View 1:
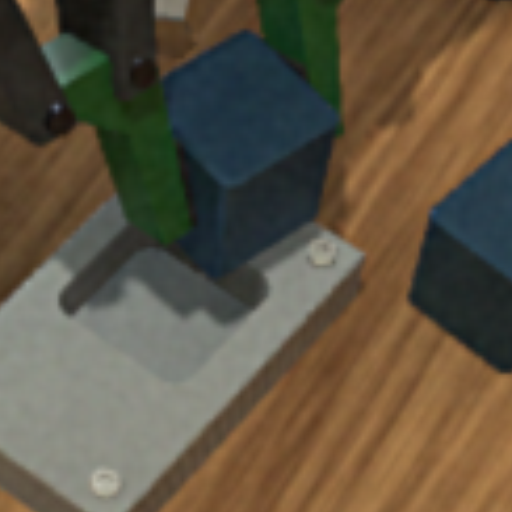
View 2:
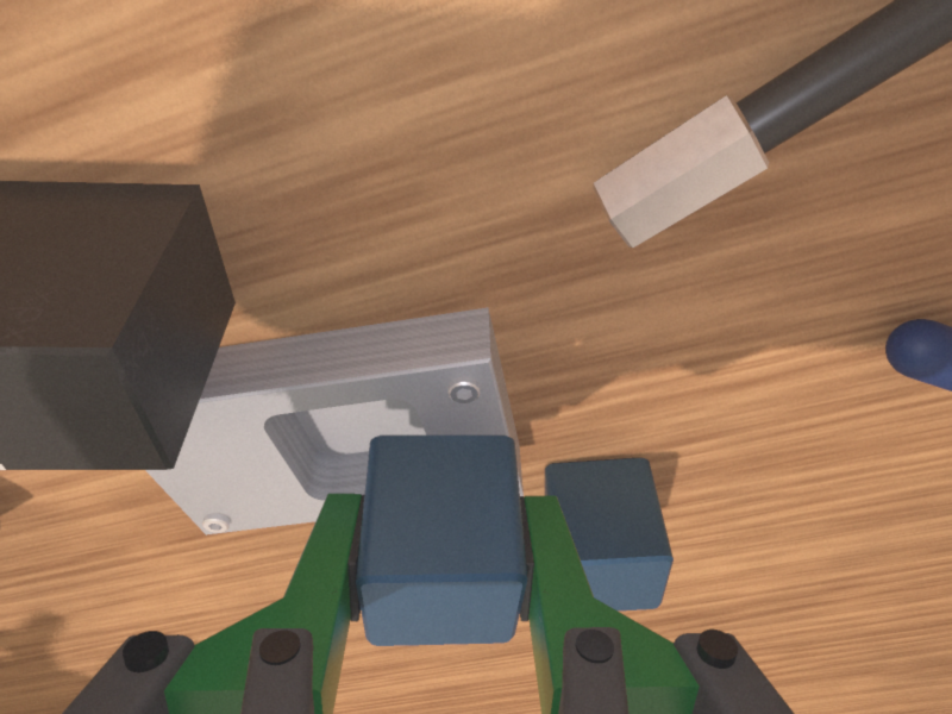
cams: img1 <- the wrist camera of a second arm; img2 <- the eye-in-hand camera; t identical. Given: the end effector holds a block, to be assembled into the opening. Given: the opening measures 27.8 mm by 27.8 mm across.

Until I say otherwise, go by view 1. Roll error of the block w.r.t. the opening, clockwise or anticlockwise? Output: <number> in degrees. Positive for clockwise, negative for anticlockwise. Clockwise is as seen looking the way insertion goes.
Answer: 13
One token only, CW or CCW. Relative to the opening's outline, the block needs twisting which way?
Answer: CCW
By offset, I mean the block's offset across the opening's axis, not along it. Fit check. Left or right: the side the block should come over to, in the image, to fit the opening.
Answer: Left
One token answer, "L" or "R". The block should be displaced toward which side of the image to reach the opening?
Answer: L
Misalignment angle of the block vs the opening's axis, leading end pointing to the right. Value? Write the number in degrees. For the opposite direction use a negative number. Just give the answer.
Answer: -1
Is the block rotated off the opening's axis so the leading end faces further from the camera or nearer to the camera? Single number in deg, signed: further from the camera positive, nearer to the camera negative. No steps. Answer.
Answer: 0
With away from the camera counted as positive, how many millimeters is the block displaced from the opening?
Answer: 14.3 mm
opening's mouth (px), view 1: (164, 293)
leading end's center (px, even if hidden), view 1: (223, 204)
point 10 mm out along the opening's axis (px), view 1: (167, 258)
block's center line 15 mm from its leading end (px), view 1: (232, 146)
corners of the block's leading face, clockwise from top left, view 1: (130, 192), (232, 131), (316, 215), (214, 280)
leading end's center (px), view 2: (442, 473)
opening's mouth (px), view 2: (357, 454)
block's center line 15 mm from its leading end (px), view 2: (442, 552)
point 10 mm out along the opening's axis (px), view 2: (351, 500)
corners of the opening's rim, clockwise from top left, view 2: (256, 417), (411, 396), (446, 486), (312, 502)
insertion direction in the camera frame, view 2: [-0.03, -0.71, 0.71]
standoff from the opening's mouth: 7.2 mm
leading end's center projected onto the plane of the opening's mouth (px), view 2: (443, 440)
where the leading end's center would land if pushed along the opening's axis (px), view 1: (220, 230)
